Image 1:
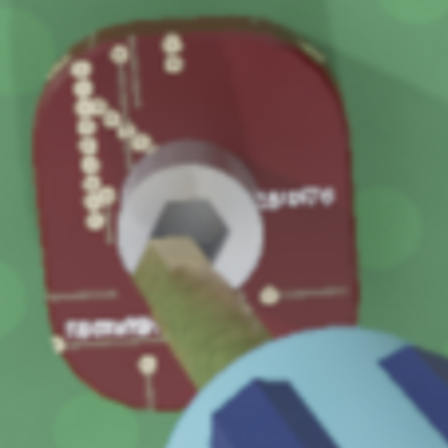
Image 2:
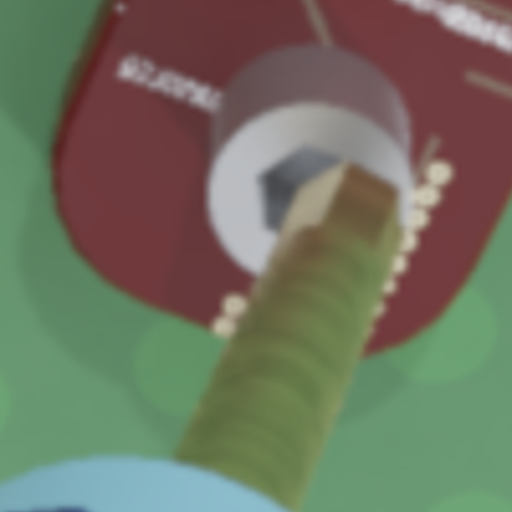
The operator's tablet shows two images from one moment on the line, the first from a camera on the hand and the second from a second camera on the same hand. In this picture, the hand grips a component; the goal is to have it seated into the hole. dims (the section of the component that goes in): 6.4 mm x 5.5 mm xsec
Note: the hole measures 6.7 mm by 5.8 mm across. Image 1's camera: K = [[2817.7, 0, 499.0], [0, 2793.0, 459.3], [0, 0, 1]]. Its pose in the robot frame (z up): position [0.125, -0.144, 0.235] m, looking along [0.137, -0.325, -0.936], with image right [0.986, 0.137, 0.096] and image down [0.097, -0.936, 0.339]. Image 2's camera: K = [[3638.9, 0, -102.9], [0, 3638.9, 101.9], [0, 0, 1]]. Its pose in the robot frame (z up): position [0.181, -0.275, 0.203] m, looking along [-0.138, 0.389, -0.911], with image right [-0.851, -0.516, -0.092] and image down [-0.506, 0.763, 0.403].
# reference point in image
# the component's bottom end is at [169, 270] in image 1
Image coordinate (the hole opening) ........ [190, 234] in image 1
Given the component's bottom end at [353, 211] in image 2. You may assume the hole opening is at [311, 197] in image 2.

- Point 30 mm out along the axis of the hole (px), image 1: [187, 347]
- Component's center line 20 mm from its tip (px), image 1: [219, 340]
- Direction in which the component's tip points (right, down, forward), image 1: [-0.28, -0.31, 0.91]
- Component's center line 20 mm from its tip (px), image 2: [291, 355]
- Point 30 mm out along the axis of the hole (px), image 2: [318, 460]
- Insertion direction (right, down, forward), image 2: [0.09, -0.40, 0.91]
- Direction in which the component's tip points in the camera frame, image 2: [0.27, -0.33, 0.90]
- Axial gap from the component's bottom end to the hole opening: 3.9 mm
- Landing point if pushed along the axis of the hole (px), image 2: [352, 181]
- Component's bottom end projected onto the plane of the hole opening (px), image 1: [170, 257]

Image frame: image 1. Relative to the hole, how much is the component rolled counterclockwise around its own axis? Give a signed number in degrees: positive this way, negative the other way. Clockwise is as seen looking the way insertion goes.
-2

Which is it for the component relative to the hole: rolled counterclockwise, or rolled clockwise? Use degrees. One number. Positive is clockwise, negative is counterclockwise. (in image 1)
+2

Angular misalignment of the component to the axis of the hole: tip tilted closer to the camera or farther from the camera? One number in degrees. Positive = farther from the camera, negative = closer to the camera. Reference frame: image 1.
+2

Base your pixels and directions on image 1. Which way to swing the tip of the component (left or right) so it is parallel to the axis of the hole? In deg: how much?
11° right

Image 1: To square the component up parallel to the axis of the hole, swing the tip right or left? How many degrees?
11° right

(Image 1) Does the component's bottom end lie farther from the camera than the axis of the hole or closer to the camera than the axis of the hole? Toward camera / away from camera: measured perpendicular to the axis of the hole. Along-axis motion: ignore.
Farther
